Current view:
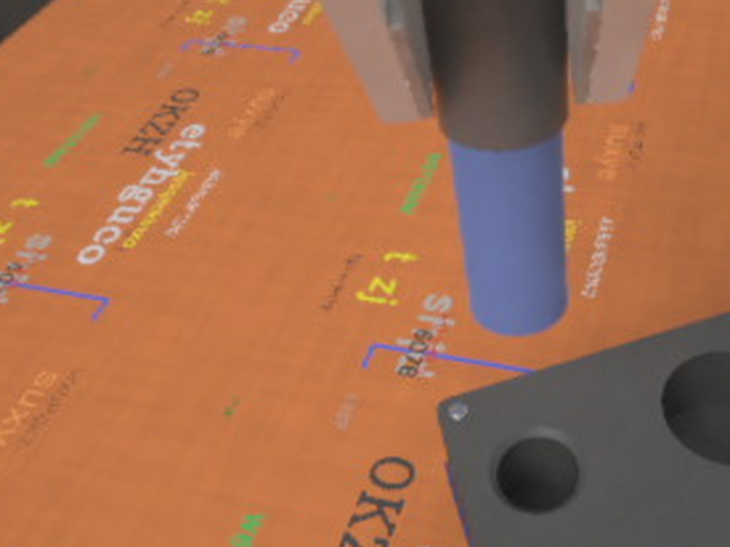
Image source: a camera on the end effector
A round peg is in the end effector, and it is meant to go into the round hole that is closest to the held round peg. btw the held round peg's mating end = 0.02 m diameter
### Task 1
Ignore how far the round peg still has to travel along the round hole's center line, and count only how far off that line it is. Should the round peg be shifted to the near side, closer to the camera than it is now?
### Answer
Yes
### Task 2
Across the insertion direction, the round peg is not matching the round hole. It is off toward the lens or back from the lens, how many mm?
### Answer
Back from the lens, 9 mm.
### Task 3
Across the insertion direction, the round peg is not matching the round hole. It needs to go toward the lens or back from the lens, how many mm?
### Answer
Toward the lens, 9 mm.
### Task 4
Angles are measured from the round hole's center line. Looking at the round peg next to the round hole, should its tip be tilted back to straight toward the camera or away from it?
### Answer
Its tip should be tilted back away from the camera.
